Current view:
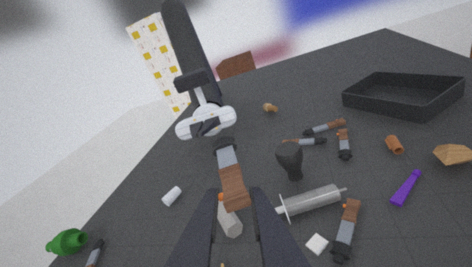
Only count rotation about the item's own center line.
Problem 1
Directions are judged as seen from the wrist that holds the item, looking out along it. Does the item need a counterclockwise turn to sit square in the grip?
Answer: no
